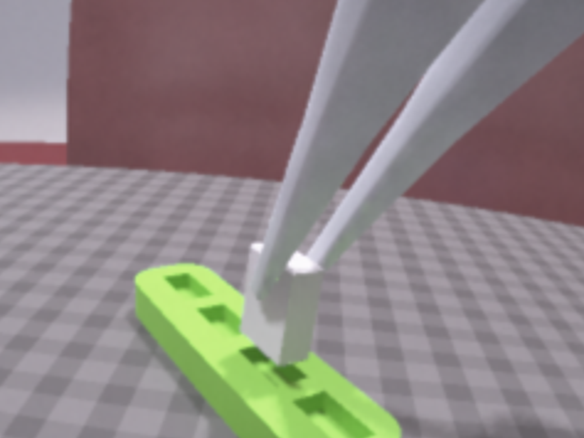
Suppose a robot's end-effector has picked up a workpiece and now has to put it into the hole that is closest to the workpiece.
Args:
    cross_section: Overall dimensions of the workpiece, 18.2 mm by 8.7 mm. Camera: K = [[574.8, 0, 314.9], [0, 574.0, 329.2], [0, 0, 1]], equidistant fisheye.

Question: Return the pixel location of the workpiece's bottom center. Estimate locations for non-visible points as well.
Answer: x=272, y=347
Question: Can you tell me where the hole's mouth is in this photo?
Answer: x=272, y=363
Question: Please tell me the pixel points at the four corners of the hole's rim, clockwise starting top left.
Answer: x=236, y=349, x=268, y=341, x=309, y=377, x=276, y=386
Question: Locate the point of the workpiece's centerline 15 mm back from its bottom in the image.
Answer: x=281, y=292
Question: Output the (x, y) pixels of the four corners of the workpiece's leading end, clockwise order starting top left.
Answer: x=243, y=334, x=267, y=330, x=303, y=360, x=279, y=366
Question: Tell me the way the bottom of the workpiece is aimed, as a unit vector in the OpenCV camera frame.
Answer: [-0.16, 0.88, 0.44]
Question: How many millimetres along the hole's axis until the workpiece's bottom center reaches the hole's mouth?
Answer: 4.7 mm
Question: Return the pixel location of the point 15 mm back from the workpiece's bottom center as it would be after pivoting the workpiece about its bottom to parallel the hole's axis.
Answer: x=278, y=292
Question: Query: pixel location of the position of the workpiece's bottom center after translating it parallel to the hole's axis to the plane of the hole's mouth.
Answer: x=271, y=363
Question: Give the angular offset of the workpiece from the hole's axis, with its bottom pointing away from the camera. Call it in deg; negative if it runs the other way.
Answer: -2
